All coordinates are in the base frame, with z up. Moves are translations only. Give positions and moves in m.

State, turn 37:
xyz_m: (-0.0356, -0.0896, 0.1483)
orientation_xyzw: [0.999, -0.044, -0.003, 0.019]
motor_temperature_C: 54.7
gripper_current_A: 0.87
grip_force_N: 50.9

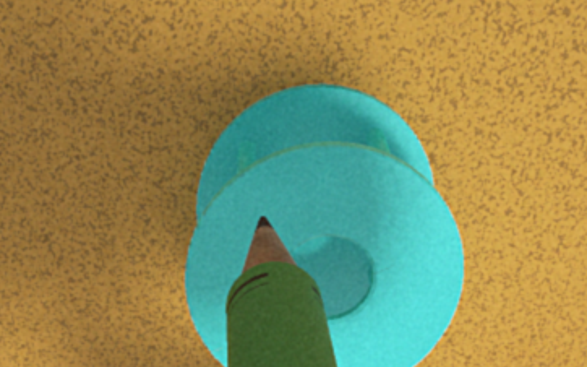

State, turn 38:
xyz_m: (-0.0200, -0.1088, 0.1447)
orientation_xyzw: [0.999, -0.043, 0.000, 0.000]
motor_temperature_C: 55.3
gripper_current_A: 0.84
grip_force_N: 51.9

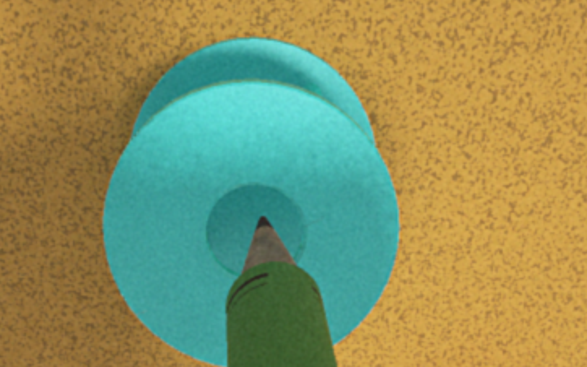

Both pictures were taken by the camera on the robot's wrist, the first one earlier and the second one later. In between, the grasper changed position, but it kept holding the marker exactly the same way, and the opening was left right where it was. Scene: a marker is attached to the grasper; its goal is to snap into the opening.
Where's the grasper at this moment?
(-0.0200, -0.1088, 0.1447)
